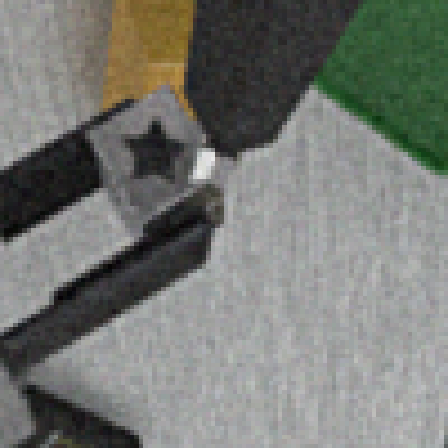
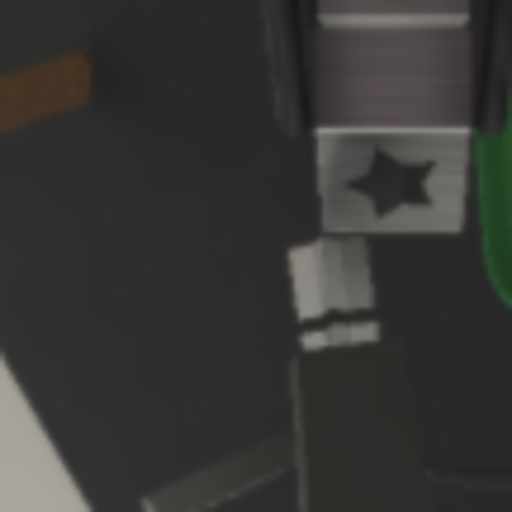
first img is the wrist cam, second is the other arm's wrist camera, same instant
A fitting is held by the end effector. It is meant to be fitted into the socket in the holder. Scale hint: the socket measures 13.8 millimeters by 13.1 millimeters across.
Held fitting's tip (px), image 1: [209, 167]
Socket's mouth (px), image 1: [154, 152]
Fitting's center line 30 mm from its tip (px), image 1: [252, 51]
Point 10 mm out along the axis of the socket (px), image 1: [151, 132]
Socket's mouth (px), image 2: [393, 184]
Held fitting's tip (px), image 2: [329, 245]
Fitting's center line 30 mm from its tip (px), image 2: [359, 469]
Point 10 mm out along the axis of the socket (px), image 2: [393, 252]
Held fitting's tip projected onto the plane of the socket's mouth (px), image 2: [329, 221]
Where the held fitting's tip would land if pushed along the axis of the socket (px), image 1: [209, 174]

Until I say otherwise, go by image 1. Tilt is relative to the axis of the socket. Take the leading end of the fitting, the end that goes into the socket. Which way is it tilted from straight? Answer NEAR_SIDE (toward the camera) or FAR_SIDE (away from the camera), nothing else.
NEAR_SIDE

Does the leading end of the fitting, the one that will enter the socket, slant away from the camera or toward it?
toward

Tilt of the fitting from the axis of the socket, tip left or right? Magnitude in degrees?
Left, 17.6°

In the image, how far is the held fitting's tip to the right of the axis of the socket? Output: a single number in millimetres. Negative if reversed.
10.5

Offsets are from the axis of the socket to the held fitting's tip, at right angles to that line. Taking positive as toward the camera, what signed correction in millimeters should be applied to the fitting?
-5.0 mm

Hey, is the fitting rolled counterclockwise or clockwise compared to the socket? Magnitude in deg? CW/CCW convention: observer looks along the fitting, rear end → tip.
Clockwise, 7.1°
